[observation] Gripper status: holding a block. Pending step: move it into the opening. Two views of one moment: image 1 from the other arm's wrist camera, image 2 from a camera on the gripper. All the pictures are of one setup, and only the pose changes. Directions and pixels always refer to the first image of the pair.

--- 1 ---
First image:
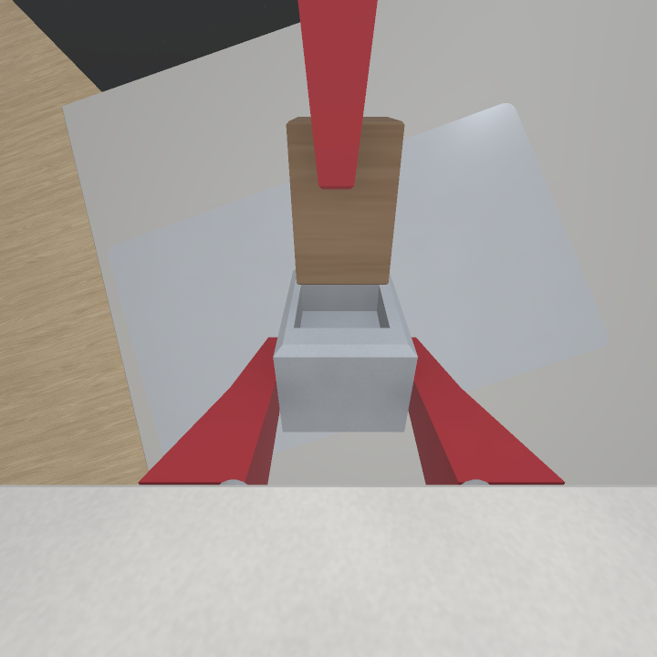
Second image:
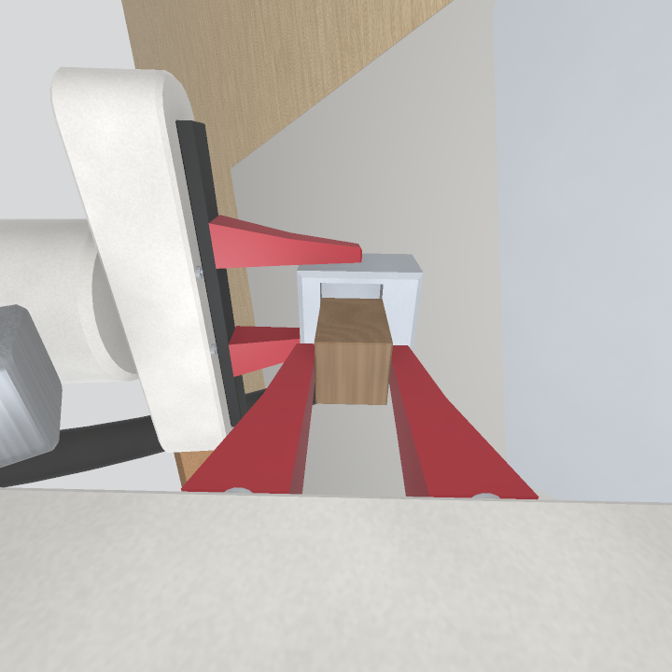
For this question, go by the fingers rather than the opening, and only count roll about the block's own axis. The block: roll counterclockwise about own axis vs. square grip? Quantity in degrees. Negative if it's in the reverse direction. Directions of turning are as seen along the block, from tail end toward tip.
0
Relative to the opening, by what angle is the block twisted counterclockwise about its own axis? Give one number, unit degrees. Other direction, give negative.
0
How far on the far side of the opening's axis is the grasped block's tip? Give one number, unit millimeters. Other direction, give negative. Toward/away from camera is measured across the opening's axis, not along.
0.0
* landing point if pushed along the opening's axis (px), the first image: [340, 304]
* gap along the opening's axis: 11.4 mm

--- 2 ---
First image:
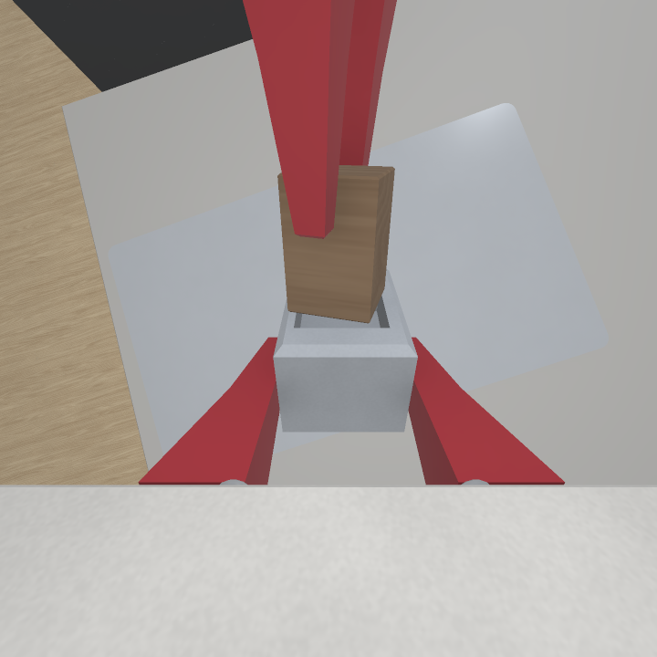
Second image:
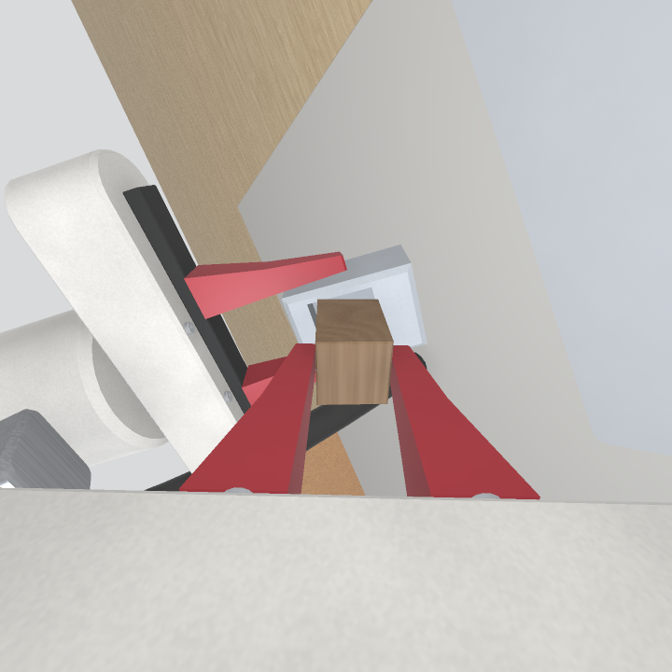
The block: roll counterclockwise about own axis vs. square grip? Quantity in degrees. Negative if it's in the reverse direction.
0
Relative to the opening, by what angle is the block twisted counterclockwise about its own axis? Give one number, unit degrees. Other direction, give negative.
-17
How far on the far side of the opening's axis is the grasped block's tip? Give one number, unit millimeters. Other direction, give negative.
-0.3
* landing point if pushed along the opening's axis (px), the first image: [339, 304]
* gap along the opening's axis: 1.4 mm
